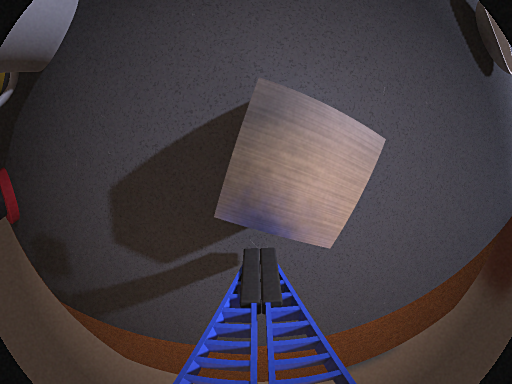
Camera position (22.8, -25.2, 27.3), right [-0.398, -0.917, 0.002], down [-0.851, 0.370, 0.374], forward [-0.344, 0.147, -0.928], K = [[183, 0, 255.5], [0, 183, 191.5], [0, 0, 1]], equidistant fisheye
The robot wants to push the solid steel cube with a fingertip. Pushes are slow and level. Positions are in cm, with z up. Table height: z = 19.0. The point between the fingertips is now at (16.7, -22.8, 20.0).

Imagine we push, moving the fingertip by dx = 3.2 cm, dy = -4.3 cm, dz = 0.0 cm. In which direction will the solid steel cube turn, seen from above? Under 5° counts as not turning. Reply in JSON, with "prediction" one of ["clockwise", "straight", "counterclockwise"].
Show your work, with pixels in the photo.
The push goes from (259, 255) to (322, 169).
In the photo, it goes mostly up.
The center of mass is at (291, 160). Projected to the push's height, it's at (286, 155).
The push's line passes right of the center of mass.
Pushing up, right of the center of mass, turns it counterclockwise.
Answer: {"prediction": "counterclockwise"}

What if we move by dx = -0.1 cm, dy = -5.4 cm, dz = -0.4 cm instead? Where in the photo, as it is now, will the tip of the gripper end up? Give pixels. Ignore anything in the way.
(353, 215)

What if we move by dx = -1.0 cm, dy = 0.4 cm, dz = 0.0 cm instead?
(259, 269)
